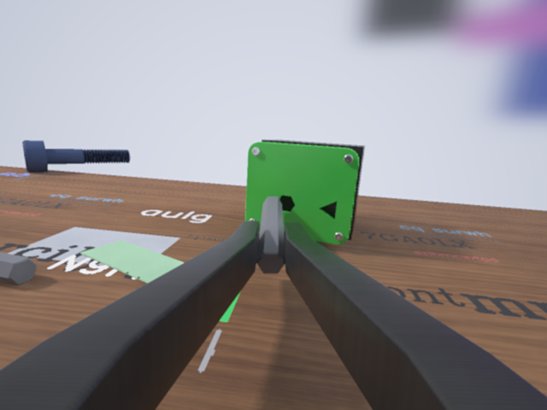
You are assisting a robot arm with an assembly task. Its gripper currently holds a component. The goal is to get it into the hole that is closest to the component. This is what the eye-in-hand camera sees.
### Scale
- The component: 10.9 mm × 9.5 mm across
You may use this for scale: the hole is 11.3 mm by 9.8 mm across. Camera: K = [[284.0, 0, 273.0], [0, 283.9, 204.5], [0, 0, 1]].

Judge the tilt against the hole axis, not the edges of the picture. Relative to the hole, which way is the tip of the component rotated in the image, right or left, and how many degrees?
Left, 18 degrees
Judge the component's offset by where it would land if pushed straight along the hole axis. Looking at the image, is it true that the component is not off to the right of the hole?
Yes
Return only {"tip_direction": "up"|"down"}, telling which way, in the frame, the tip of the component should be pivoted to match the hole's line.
{"tip_direction": "down"}
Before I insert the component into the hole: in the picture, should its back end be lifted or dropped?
Lifted
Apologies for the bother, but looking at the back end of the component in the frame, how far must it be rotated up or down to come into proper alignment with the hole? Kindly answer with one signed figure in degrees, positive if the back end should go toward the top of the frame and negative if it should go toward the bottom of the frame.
+9°
